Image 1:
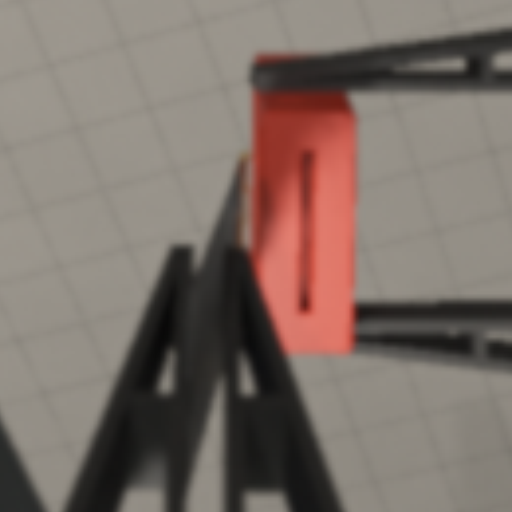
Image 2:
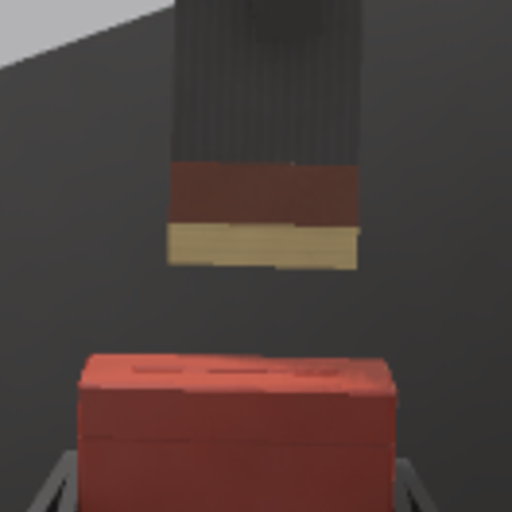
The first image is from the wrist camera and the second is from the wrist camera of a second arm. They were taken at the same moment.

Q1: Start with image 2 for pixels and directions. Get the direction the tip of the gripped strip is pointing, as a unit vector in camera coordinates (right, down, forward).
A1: [-0.02, 1.00, -0.01]
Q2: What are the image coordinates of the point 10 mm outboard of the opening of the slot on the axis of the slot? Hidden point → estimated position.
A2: (239, 264)
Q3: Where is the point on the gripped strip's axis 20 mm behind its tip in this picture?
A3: (267, 61)
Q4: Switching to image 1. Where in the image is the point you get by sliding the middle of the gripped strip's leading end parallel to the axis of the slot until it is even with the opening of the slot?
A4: (239, 212)
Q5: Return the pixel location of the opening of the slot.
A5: (306, 232)
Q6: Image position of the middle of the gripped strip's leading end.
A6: (241, 233)
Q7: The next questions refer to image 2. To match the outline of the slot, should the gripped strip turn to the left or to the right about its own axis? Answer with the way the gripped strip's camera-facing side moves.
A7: Right
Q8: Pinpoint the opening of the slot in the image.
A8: (237, 370)
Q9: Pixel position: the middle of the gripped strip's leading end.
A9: (262, 265)
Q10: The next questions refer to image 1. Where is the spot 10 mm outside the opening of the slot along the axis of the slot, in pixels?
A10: (312, 259)
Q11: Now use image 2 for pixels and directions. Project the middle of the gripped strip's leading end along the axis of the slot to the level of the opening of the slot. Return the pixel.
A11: (260, 350)
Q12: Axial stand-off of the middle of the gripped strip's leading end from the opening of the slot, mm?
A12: 8.4 mm
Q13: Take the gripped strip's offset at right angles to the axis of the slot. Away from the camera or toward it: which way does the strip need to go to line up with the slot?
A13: toward
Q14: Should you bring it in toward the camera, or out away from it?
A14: In toward the camera
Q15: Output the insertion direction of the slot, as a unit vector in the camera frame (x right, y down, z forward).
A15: [-0.01, 1.00, 0.09]
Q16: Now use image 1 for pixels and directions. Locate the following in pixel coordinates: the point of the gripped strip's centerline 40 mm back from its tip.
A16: (198, 364)
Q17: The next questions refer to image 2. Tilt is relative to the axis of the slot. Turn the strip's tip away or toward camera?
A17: away
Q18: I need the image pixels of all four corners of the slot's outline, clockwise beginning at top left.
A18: (137, 366), (338, 370), (339, 374), (136, 369)
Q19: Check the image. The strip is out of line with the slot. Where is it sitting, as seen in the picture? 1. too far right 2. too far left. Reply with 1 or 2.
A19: 1
